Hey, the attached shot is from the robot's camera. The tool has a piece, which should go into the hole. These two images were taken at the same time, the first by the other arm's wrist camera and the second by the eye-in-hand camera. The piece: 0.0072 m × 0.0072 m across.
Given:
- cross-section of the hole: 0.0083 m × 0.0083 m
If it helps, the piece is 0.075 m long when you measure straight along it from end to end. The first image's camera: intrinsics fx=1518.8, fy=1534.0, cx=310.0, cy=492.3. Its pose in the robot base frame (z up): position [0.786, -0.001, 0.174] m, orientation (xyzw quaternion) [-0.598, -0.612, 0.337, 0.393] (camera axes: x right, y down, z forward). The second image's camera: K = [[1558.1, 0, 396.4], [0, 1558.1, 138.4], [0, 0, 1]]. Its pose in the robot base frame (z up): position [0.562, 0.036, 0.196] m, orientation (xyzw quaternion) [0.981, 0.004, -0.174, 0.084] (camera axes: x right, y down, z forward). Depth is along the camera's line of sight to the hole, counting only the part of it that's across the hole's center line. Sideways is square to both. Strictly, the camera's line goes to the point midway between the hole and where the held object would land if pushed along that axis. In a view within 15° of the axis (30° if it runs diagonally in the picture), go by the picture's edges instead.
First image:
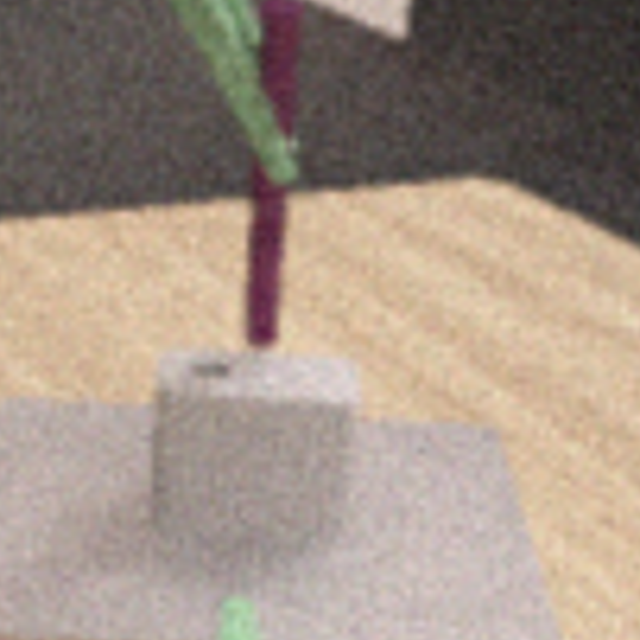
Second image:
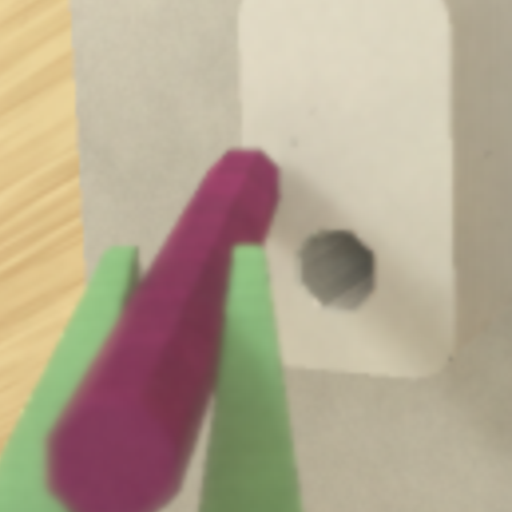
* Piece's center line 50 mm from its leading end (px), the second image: (176, 328)
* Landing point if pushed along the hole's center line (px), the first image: (259, 356)
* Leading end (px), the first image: (260, 338)
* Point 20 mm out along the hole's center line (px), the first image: (216, 274)
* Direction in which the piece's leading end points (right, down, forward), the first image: [-0.07, 0.67, 0.74]
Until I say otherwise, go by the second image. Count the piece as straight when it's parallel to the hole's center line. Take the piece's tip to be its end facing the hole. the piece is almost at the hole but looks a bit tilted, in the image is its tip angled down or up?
its tip is angled up.
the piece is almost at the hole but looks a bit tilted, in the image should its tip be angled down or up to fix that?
its tip should be angled down.
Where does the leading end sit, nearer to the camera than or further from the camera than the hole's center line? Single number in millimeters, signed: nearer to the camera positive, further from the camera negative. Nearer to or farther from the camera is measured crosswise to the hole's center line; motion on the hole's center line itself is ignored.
-2.4
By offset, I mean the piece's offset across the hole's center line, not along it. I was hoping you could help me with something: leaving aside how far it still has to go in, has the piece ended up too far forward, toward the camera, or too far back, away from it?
back
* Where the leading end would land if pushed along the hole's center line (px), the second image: (262, 175)
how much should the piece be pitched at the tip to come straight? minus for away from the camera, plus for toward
+17°
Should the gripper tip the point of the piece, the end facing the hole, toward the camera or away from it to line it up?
Toward the camera
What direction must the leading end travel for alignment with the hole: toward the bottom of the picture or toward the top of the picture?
Down
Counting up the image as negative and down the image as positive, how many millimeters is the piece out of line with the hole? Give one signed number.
-12.3 mm
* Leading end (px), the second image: (245, 182)
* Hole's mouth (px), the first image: (211, 368)
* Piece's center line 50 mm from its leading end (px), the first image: (273, 131)
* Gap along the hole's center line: 4.0 mm
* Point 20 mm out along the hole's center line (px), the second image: (253, 323)
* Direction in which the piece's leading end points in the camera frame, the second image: [0.00, -0.18, 0.98]
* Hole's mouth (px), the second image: (336, 270)
